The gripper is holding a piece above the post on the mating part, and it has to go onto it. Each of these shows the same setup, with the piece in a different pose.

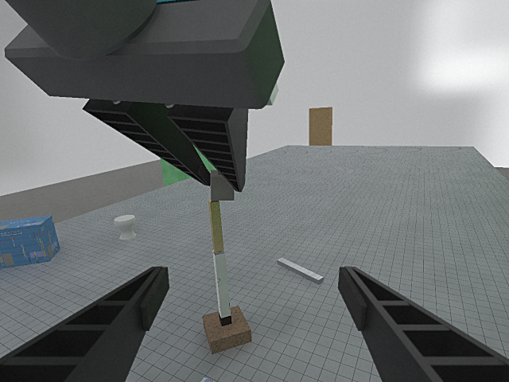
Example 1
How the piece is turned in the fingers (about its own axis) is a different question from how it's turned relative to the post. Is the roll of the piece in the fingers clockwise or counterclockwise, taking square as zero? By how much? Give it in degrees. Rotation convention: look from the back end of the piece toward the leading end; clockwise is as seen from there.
32° counterclockwise

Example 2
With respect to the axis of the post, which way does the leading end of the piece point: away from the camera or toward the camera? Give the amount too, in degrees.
5° away

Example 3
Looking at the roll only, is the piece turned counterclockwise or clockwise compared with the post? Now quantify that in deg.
14° clockwise

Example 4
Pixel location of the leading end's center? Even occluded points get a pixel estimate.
(222, 196)

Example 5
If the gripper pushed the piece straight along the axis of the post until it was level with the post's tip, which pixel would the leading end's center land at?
(222, 199)

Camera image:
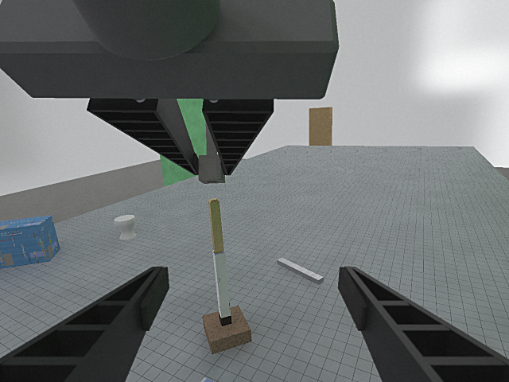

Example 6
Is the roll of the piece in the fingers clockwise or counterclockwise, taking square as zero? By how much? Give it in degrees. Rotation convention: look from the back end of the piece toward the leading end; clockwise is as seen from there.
2° clockwise

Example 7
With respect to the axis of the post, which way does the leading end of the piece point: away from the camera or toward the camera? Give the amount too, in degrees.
22° toward

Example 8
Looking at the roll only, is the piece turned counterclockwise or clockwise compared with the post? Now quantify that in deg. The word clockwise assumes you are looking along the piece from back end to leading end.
23° clockwise

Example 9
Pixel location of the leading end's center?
(212, 181)

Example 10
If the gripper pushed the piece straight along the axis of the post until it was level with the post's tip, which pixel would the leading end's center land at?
(214, 199)

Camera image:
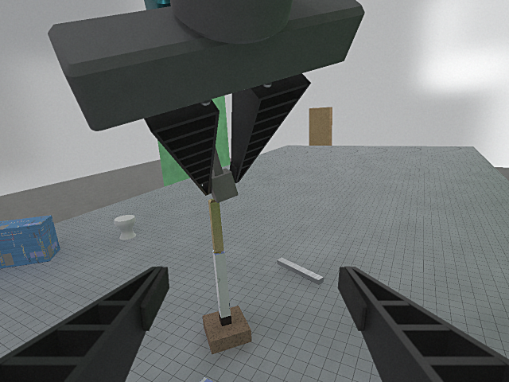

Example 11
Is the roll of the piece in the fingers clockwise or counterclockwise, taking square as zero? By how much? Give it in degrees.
7° clockwise

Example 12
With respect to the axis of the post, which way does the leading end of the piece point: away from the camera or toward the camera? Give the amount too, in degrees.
3° away

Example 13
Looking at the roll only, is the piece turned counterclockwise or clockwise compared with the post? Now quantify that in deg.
0°

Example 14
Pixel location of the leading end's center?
(225, 196)

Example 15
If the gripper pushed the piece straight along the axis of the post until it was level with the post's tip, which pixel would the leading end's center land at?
(225, 198)

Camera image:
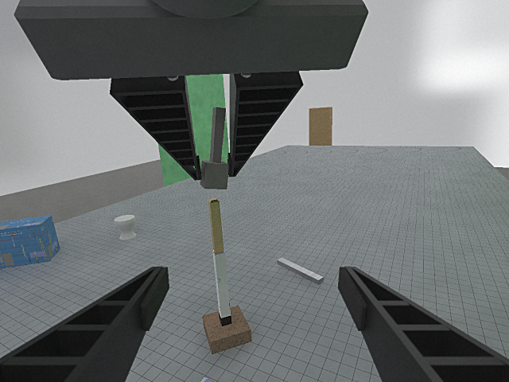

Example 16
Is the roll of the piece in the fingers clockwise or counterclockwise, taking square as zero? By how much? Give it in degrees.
11° counterclockwise

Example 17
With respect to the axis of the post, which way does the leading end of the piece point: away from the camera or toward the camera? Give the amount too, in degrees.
3° toward

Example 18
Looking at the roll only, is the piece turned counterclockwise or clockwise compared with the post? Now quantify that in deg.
0°

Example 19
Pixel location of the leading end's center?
(213, 186)

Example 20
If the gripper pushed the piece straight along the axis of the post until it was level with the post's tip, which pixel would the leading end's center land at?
(214, 200)

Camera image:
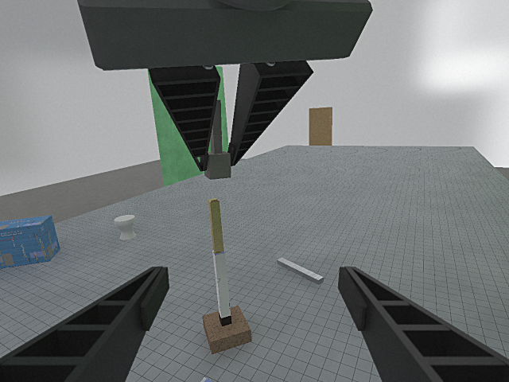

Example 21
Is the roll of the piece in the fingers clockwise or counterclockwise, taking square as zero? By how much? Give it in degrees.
0°

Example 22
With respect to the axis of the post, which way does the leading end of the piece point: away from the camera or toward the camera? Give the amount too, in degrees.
1° toward

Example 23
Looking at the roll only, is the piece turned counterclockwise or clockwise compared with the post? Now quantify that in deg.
3° counterclockwise

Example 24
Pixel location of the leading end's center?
(217, 176)

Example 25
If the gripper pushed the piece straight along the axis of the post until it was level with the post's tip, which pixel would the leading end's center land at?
(219, 195)

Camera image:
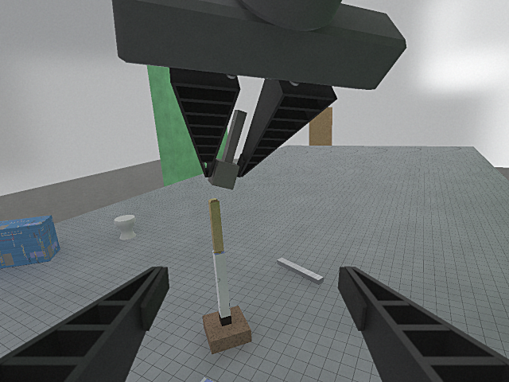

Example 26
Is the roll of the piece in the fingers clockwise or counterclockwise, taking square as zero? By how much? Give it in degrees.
0°

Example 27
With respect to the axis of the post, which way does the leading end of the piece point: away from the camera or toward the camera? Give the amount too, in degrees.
3° toward

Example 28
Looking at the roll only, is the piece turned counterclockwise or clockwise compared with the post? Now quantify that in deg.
1° clockwise

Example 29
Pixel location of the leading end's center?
(220, 185)

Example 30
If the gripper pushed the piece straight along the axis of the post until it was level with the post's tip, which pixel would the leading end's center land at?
(221, 197)

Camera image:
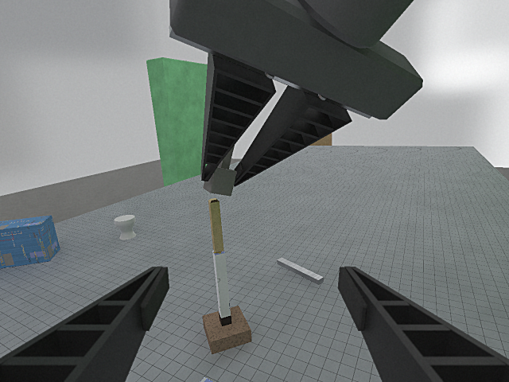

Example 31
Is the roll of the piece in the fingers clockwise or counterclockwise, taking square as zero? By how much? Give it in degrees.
0°

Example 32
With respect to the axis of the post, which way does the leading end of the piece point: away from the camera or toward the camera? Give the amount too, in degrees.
6° toward

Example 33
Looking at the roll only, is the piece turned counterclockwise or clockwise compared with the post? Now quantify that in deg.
7° counterclockwise

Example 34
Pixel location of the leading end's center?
(216, 192)

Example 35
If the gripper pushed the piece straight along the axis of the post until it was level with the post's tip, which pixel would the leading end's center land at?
(217, 201)

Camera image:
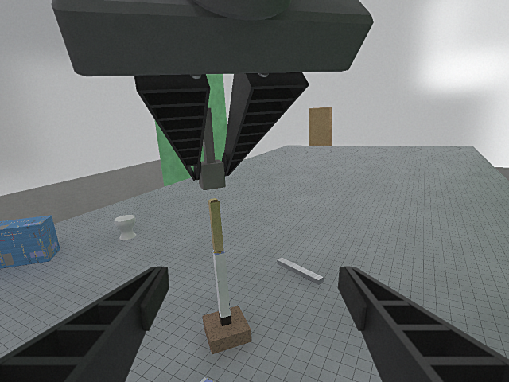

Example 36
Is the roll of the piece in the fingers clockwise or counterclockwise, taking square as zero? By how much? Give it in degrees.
0°

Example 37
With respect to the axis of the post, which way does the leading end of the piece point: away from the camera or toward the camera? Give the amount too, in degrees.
0°

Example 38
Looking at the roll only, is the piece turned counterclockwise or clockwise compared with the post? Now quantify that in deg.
0°

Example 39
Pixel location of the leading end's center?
(212, 186)

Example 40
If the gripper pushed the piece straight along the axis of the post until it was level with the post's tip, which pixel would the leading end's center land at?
(213, 199)
